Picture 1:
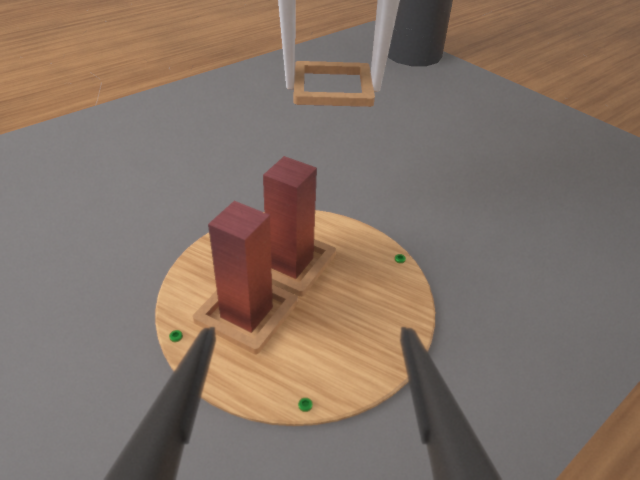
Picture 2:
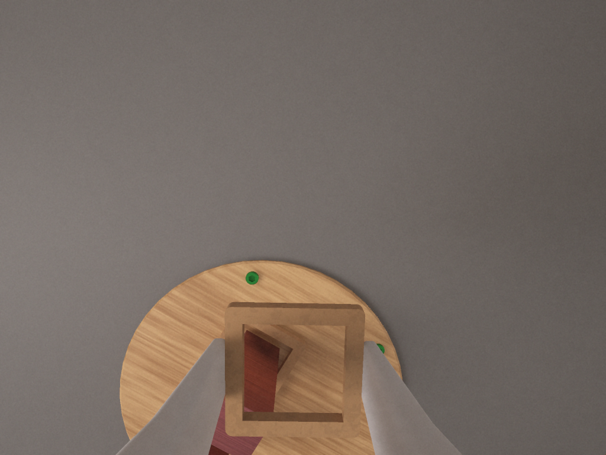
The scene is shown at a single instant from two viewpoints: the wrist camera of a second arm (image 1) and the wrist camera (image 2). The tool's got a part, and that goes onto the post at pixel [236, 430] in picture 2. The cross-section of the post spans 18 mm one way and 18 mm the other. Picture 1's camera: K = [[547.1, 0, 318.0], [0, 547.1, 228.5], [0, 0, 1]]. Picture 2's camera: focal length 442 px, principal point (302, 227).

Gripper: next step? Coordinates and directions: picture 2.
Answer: Twist the part 30 degrees clockwise, as seen from its back end. Move the part 14.5 mm to the left and 37.7 mm further from the camera. Then slide it straight on.
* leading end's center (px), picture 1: (332, 87)
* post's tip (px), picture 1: (290, 171)
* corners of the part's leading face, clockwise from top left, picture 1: (295, 69), (368, 71), (374, 107), (293, 105)
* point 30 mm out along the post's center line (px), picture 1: (290, 112)
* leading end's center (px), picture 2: (294, 366)
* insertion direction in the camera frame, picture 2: [-0.01, -0.16, 0.99]
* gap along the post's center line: 24.2 mm
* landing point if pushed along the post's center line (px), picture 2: (294, 332)
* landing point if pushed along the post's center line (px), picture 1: (330, 131)
